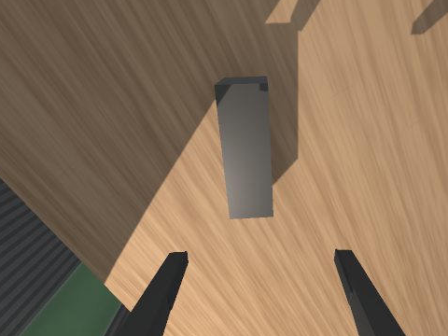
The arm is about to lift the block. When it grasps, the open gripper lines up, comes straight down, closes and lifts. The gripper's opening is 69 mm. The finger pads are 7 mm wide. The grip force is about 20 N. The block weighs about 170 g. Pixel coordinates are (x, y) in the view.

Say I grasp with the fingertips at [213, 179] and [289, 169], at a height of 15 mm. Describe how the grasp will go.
It's held firmly, and lifts cleanly.
